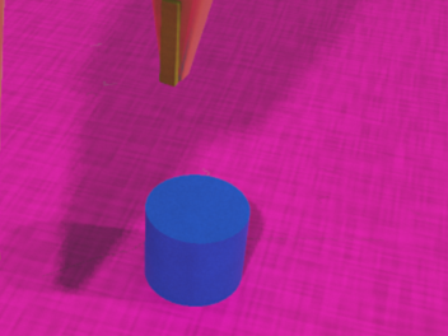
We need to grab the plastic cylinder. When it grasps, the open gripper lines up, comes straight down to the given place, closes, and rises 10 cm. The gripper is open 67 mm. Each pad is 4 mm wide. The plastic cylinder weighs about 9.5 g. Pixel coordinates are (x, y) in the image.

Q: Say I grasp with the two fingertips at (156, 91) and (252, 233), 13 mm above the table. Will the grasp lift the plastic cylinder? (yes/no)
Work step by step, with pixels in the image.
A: Way in: a finger hits the plastic cylinder at (249, 211).
Answer: no
